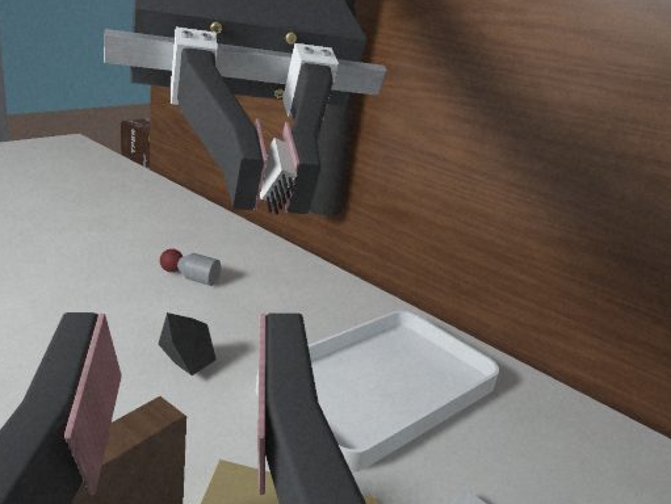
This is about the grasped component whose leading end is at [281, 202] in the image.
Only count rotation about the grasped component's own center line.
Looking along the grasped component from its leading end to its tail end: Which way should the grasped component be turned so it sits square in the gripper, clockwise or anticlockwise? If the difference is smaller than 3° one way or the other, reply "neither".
Anticlockwise

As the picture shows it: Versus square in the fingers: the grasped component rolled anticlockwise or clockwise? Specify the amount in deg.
Clockwise, 19°

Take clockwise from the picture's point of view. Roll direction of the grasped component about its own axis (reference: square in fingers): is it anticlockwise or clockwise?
Clockwise

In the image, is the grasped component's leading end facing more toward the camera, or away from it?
Toward

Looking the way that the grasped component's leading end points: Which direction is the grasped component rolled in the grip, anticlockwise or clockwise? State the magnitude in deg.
Anticlockwise, 19°
